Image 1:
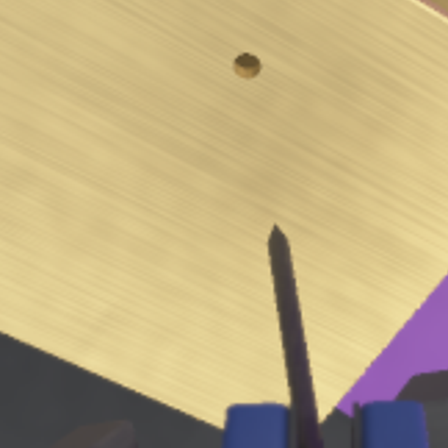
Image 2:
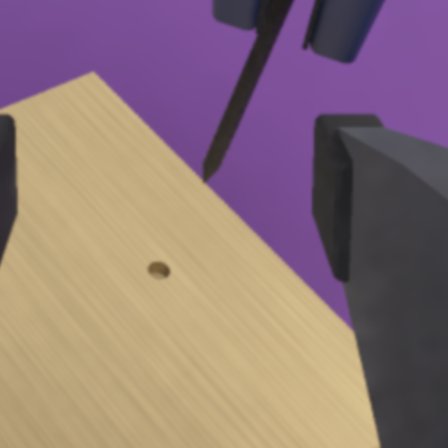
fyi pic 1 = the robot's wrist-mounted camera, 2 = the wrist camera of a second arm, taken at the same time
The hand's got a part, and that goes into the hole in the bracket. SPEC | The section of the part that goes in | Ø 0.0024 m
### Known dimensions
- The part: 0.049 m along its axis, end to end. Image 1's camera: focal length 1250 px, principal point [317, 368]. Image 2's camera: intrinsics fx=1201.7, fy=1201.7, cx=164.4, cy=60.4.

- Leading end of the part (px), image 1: [275, 225]
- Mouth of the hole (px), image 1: [247, 66]
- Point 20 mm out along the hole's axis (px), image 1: [240, 150]
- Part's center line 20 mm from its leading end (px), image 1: [292, 336]
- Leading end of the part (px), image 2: [203, 182]
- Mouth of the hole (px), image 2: [158, 270]
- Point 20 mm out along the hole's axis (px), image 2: [180, 179]
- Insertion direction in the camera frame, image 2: [-0.16, 0.75, 0.65]
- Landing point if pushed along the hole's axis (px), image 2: [171, 306]
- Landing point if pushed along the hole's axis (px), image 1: [279, 106]
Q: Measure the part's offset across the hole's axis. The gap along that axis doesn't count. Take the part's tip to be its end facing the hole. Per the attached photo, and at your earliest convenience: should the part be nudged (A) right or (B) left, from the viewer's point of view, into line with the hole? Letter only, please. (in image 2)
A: B
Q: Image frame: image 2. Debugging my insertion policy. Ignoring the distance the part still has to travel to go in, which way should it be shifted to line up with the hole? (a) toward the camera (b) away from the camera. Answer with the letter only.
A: b
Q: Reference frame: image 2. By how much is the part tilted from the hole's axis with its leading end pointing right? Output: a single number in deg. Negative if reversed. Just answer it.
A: -6
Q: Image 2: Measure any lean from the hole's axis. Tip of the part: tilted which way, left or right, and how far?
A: 6° to the left
